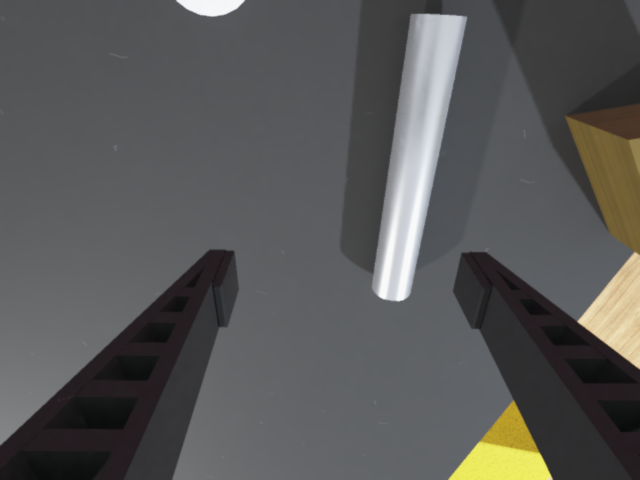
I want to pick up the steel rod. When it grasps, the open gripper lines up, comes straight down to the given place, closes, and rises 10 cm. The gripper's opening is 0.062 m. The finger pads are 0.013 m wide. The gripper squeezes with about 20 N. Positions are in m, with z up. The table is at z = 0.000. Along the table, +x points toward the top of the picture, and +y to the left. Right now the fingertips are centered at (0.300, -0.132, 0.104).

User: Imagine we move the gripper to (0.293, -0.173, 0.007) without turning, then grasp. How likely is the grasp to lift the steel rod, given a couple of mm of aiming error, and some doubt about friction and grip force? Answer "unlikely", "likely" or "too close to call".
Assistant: likely

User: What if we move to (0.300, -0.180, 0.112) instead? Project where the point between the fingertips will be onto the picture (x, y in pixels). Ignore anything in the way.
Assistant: (526, 286)

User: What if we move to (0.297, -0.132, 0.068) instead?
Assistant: (340, 222)

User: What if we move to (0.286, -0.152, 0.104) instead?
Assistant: (410, 310)

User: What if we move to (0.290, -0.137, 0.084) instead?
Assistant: (355, 264)

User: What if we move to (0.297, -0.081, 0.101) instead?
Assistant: (172, 276)

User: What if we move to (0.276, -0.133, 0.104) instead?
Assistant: (346, 335)

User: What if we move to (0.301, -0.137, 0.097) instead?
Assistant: (361, 254)

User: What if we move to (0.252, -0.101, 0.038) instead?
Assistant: (271, 277)
